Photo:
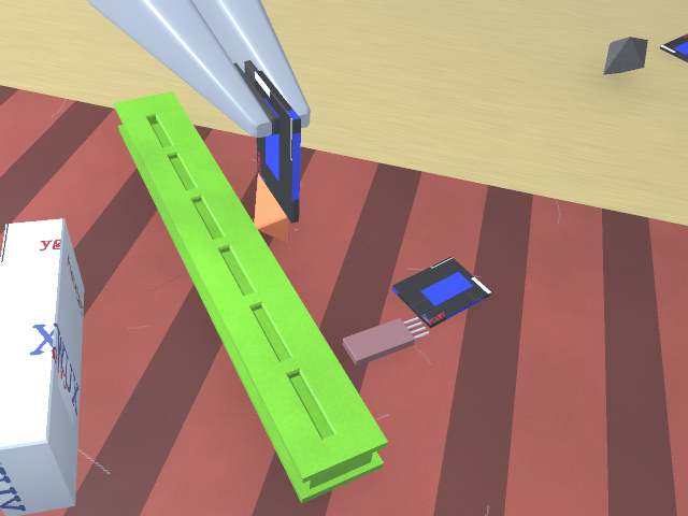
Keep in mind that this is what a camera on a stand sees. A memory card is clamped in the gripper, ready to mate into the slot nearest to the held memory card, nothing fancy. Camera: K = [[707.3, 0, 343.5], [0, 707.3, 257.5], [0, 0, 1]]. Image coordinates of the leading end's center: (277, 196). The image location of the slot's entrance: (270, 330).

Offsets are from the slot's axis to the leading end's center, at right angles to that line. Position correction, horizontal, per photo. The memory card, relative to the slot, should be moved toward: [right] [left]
Left
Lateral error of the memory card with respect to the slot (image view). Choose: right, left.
Right
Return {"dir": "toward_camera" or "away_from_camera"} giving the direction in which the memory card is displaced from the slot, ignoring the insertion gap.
{"dir": "toward_camera"}
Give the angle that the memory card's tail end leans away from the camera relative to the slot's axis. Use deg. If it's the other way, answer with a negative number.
0.7
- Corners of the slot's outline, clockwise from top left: (251, 306), (261, 303), (291, 356), (280, 359)
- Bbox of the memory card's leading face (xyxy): [257, 171, 298, 224]
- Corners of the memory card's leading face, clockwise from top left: (257, 172), (264, 171), (298, 222), (291, 224)
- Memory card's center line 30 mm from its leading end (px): (276, 101)
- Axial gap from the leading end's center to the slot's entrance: 64.5 mm
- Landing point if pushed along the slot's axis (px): (277, 343)
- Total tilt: 0.8°
